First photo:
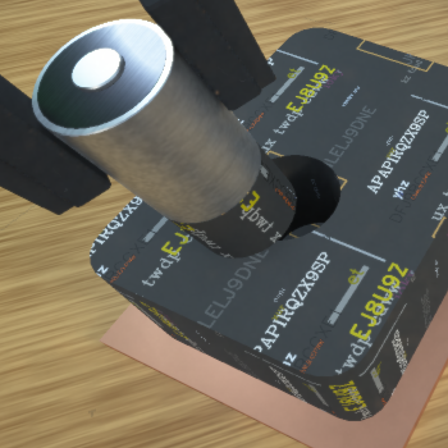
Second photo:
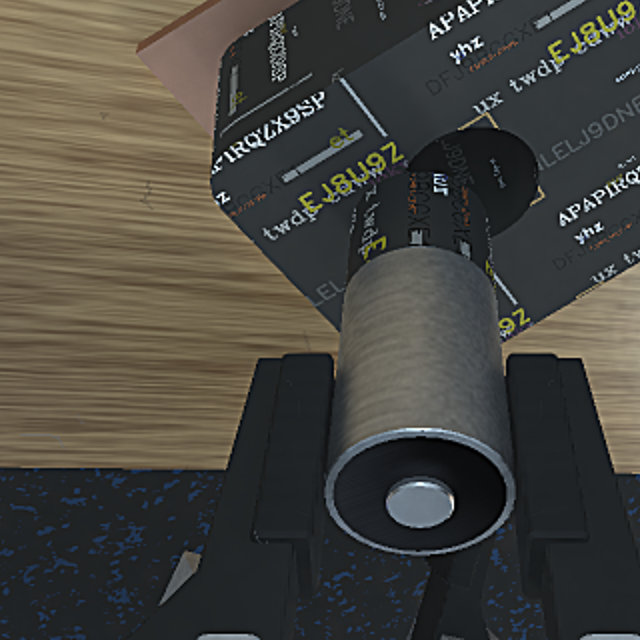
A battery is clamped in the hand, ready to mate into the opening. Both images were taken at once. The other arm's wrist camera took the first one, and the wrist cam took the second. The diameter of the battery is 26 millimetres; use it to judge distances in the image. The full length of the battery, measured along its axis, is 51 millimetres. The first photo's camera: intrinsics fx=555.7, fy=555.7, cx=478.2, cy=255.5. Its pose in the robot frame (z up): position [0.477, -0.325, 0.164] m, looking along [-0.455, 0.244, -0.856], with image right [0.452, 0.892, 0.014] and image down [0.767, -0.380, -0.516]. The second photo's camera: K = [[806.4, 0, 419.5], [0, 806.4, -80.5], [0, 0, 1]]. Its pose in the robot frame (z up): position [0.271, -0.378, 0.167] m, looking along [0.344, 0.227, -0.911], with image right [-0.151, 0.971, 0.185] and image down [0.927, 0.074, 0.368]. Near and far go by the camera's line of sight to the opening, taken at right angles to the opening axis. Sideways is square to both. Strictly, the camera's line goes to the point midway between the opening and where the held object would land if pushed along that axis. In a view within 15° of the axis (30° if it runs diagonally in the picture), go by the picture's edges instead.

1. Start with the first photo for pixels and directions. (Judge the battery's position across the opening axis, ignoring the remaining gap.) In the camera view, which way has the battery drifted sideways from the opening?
To the left
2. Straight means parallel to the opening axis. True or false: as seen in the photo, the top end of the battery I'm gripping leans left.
True
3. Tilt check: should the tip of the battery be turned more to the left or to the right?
left
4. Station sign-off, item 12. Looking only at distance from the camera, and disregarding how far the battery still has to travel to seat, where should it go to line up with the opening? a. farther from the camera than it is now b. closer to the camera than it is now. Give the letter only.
a
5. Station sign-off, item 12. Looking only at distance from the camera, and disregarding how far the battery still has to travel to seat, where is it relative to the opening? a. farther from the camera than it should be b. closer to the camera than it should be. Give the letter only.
b
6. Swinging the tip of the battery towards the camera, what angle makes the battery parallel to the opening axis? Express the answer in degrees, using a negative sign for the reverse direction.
1
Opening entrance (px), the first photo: [287, 195]
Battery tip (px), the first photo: [247, 212]
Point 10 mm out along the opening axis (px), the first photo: [275, 171]
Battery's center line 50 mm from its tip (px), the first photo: [101, 73]
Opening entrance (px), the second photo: [469, 187]
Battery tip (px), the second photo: [420, 224]
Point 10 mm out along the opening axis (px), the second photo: [482, 223]
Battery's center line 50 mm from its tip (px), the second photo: [420, 497]
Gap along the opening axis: 4.7 mm
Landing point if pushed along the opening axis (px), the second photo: [415, 207]
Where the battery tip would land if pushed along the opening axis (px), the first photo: [254, 222]
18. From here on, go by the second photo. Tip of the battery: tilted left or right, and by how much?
Right by 10°
